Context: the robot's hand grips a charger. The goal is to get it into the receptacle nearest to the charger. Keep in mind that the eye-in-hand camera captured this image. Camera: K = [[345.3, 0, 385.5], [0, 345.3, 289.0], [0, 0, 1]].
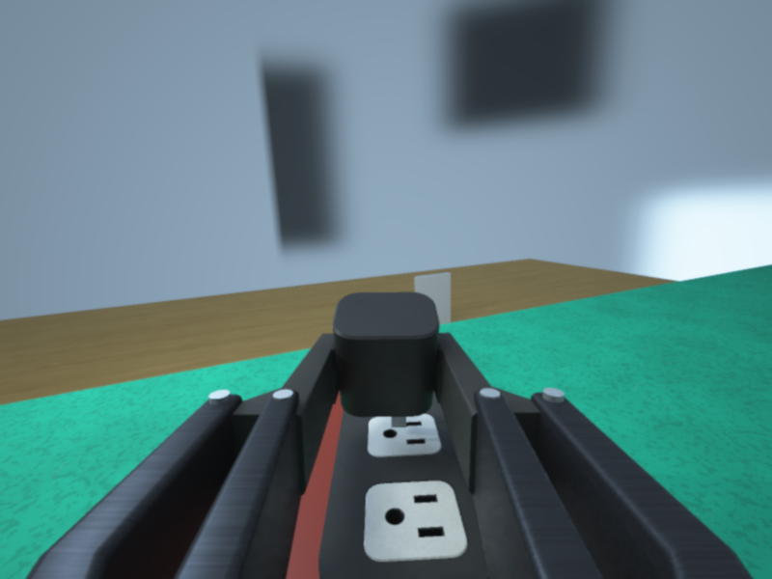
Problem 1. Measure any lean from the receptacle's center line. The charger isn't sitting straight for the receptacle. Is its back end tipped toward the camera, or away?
Toward
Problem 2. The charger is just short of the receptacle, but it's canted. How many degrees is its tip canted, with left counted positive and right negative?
+2.0°
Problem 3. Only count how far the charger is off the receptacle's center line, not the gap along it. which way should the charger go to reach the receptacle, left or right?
right
